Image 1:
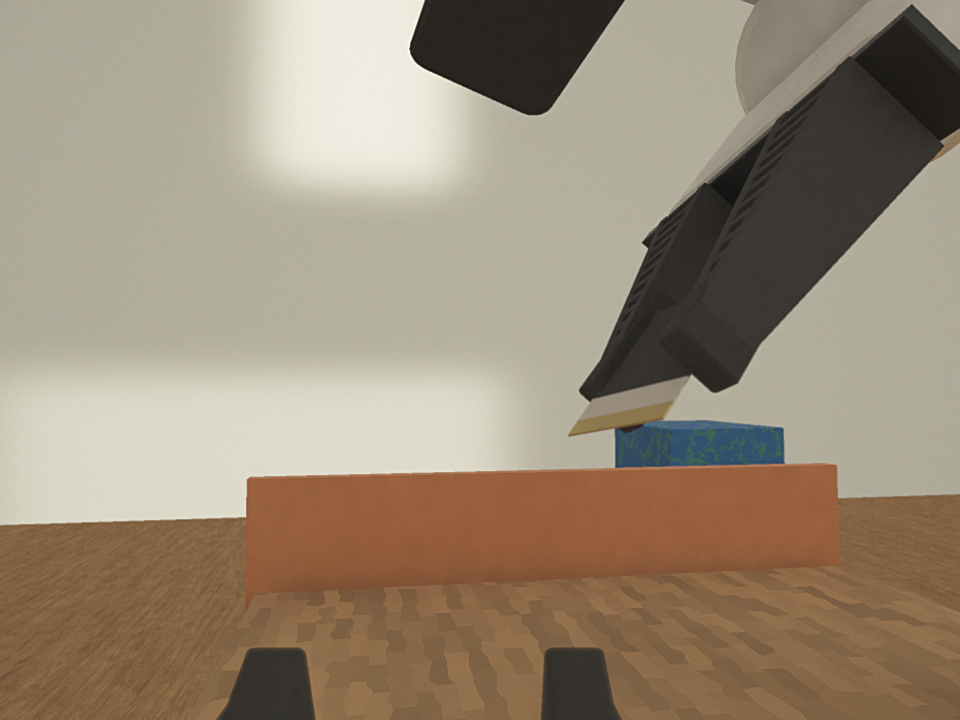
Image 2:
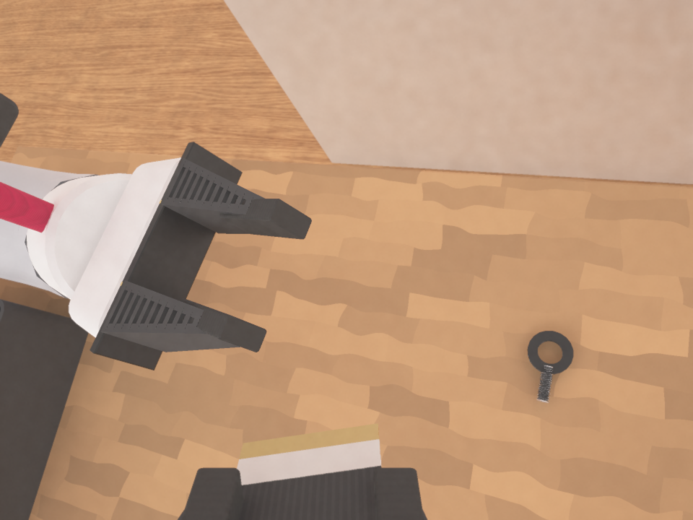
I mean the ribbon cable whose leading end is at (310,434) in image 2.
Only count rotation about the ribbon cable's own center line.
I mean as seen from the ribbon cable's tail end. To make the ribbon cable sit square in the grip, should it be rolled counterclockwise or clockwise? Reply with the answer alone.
clockwise
